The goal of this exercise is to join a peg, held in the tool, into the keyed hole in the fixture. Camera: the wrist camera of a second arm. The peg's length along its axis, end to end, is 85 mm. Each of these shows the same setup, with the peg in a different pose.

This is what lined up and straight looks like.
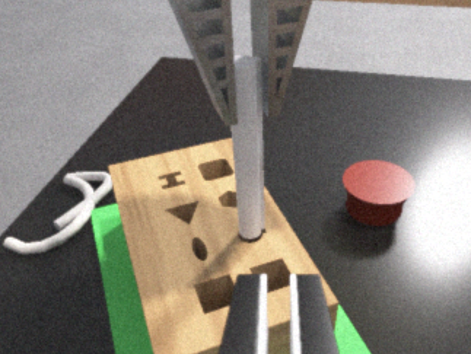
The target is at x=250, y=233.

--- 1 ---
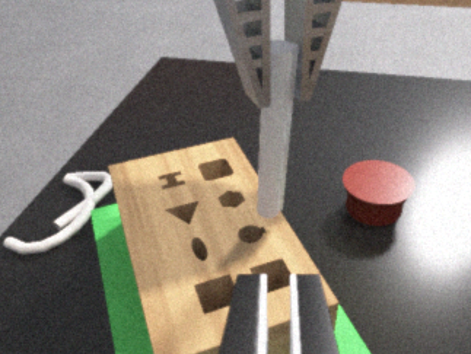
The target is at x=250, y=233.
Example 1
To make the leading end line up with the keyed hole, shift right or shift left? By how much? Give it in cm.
left, 0.89 cm
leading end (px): x=267, y=210

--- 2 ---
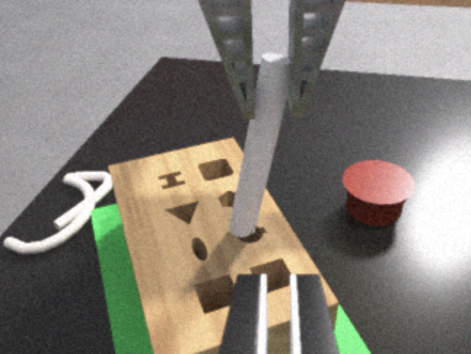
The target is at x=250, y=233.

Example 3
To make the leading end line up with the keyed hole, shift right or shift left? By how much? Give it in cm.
right, 0.49 cm
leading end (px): x=239, y=229

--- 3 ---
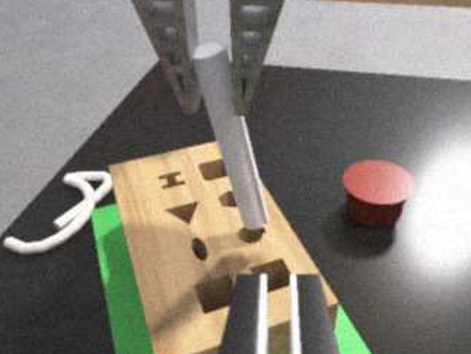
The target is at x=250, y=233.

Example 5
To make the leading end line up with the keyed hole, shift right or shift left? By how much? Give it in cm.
left, 0.20 cm
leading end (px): x=253, y=221

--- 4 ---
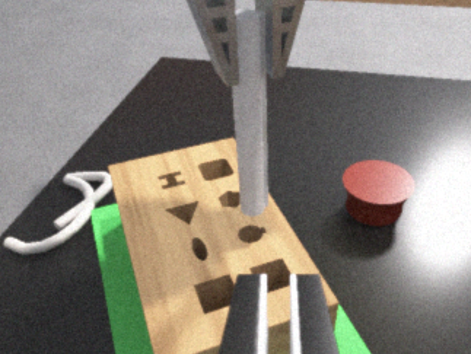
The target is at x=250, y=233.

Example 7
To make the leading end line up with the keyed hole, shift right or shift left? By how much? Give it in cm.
left, 0.16 cm
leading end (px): x=252, y=208

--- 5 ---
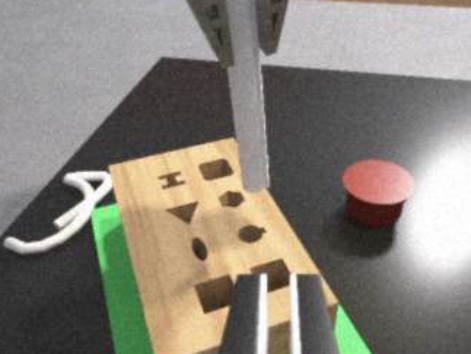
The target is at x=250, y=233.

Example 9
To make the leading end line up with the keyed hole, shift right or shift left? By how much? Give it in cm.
left, 0.27 cm
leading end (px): x=253, y=185

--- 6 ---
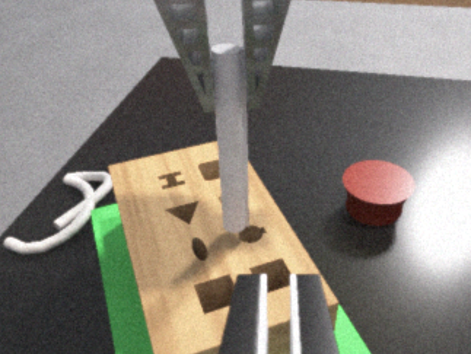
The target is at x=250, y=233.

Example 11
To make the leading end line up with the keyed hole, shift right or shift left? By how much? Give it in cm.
right, 0.74 cm
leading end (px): x=234, y=225

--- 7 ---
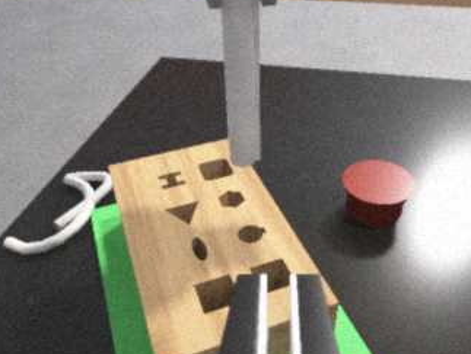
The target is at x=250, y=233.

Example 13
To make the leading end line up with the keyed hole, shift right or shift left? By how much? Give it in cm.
right, 0.15 cm
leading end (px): x=242, y=159
